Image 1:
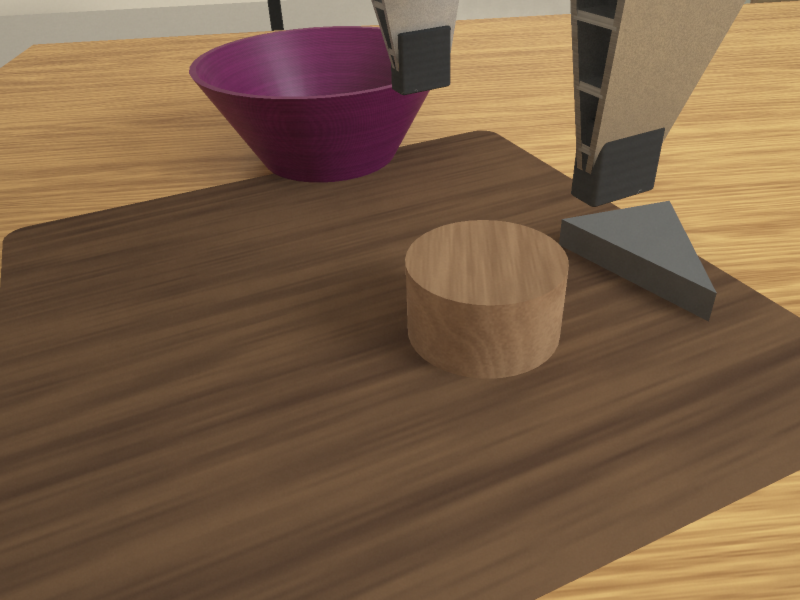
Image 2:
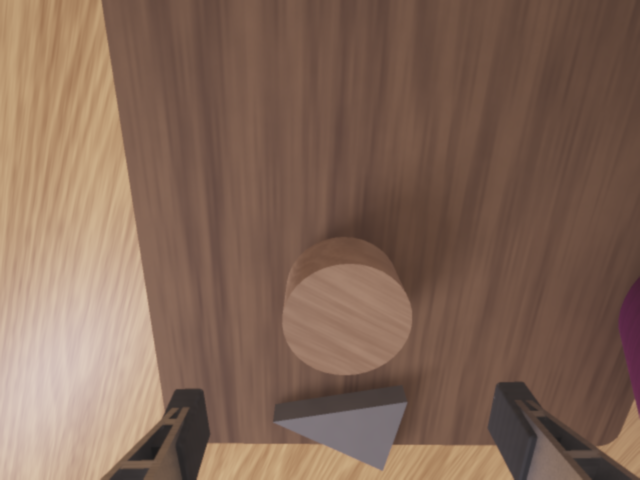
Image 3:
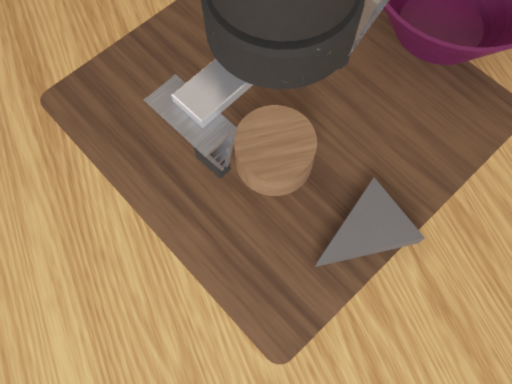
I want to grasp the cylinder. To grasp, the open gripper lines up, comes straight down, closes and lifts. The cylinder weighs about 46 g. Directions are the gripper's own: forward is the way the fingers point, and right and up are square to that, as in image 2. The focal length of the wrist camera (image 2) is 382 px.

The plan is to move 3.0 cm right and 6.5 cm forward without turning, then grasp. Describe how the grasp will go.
A finger hits the cylinder on the way in.

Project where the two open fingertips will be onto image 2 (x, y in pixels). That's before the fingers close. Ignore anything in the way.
[306, 303] and [495, 300]
